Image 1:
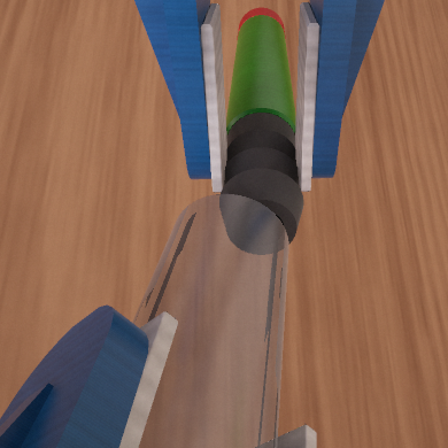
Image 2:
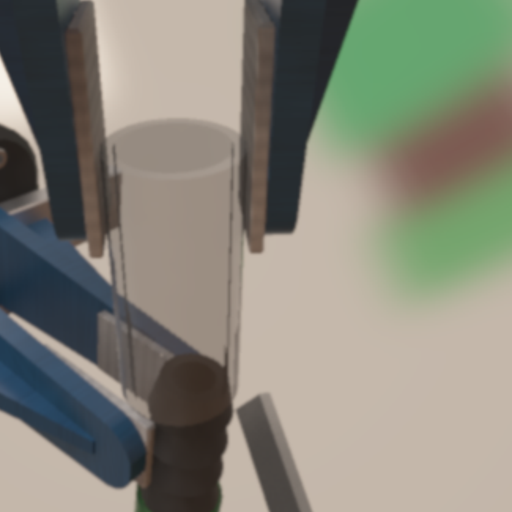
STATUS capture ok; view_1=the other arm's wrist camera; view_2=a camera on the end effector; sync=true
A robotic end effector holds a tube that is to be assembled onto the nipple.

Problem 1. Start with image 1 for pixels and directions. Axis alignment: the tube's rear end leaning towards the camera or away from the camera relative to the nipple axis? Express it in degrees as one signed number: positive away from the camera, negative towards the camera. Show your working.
If it were straight, the tube would be seen about 41° from end-on
It's seen about 38° from end-on
Its rear end leans 41 - 38 = 3° towards the camera, so its leading end points away from the camera
=> -3
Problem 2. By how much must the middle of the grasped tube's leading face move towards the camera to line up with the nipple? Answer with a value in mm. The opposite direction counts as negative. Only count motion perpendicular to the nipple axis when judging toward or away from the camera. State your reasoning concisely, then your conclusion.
Image 1: leading end at [230, 242], nipple at [261, 228]
Image 2: leading end at [179, 381], nipple at [194, 376]
Let g be the gap along the axis, d the offset away from image 1's camera, and s the offset to the right in image 1
s ≈ -4.7 mm
In image 1 it looks 2.2 mm out along the axis: 0.63 g + 0.77 d + 0.04 s = 2.2
In image 2 it looks -1.0 mm out along the axis: 0.73 g - 0.42 d + 0.54 s = -1.0
Solving: g = 2.6 mm, d = 0.9 mm
=> 0.9
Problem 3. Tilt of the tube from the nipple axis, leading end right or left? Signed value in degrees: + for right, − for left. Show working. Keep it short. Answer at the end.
Leading end at [230, 242]
30 mm back along its center line: [185, 431]
If it were straight, that would be at [213, 444]
The difference has a component of 28.0 px left
At about 10.24 px/mm, that's 28.0 / 10.24 = 2.7 mm
Its rear end leans asin(2.7 / 30) = 5° that way, so its leading end points right
=> 5
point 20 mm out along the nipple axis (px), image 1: [261, 334]
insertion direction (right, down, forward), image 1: [0.01, -0.54, 0.84]
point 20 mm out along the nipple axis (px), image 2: [208, 272]
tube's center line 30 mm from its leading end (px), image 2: [175, 210]
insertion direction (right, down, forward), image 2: [-0.08, 0.86, 0.50]
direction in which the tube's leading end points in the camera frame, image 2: [0.03, 0.86, 0.52]
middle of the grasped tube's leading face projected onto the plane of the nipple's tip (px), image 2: [178, 393]
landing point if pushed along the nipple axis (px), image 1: [231, 231]
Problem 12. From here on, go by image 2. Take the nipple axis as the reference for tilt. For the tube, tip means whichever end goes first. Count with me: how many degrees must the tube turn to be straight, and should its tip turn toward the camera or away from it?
2 degrees, toward the camera.
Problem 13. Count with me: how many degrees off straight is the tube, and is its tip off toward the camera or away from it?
2 degrees, away from the camera.
